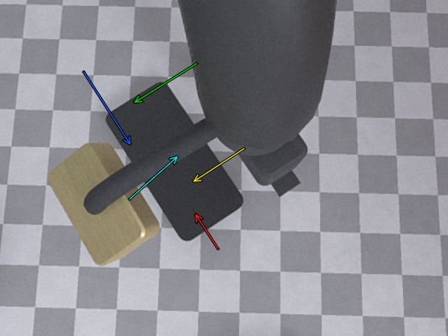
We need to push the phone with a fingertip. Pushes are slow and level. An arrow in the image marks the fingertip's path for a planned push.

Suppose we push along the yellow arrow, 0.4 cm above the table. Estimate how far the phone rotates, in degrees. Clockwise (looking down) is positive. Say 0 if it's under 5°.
19
